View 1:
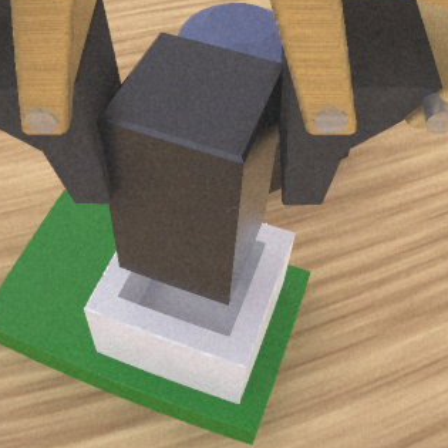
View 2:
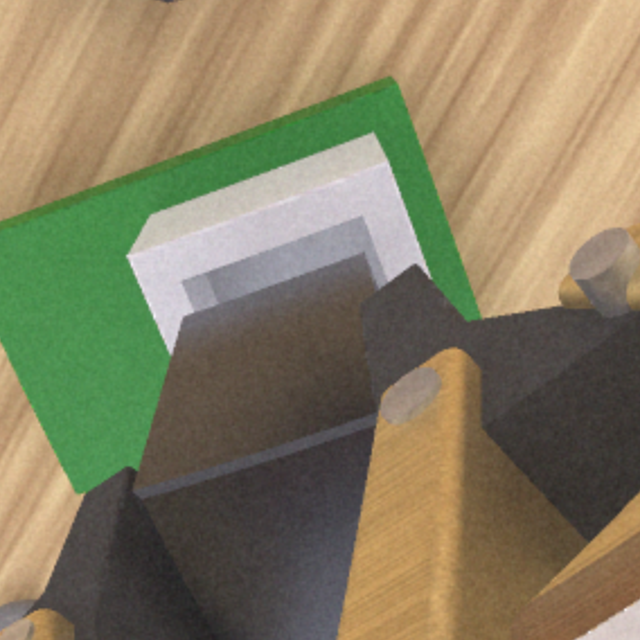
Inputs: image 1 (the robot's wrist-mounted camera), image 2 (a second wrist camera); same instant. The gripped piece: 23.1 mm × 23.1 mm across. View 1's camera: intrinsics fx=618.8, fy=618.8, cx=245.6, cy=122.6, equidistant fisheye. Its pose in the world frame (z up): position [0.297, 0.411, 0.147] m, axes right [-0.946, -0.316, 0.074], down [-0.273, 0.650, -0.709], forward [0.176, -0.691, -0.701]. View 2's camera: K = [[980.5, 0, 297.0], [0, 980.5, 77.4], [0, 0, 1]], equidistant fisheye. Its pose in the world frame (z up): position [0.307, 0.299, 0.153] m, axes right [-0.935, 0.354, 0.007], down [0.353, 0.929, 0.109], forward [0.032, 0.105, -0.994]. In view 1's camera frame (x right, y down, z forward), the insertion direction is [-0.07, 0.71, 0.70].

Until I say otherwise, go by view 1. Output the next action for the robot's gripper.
It's lined up and straight, so guide it straight in.

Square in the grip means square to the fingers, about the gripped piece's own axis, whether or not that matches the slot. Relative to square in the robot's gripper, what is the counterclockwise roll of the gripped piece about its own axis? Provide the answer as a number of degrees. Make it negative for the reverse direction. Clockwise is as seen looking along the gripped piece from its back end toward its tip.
-18

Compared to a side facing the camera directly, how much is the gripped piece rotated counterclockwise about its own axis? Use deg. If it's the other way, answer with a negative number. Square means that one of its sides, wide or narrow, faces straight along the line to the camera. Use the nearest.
-21
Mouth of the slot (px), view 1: [194, 269]
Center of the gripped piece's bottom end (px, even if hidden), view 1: [194, 242]
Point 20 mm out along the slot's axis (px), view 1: [195, 215]
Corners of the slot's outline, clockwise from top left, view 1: [163, 210], [266, 243], [229, 336], [117, 296]
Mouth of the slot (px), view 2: [305, 333]
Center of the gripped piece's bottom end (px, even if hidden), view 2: [307, 366]
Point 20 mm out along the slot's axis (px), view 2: [308, 396]
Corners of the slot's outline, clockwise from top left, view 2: [180, 280], [362, 215], [425, 381], [251, 442]
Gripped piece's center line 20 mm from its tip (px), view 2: [310, 441]
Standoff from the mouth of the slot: 10.7 mm
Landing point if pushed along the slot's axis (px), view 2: [305, 334]
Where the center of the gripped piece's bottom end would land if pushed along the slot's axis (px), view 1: [194, 270]

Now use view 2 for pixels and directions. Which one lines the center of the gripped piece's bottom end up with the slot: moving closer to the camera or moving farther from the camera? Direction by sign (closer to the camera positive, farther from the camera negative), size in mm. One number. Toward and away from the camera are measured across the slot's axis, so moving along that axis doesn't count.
0.1
